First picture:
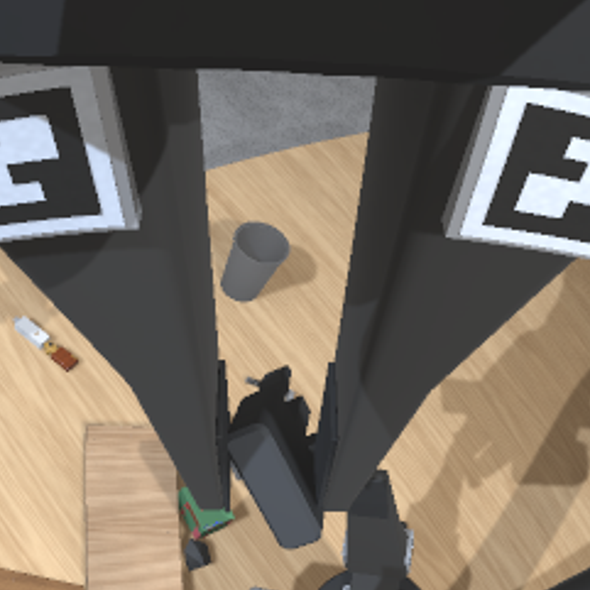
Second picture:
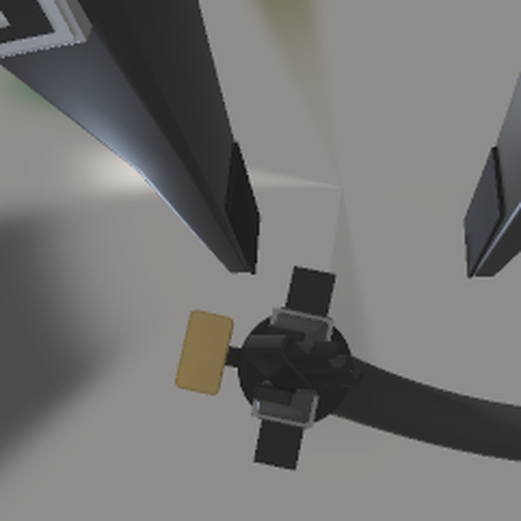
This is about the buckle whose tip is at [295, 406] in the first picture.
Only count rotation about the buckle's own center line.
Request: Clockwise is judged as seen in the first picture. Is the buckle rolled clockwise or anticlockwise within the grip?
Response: Anticlockwise
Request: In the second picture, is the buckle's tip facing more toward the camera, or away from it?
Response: Toward
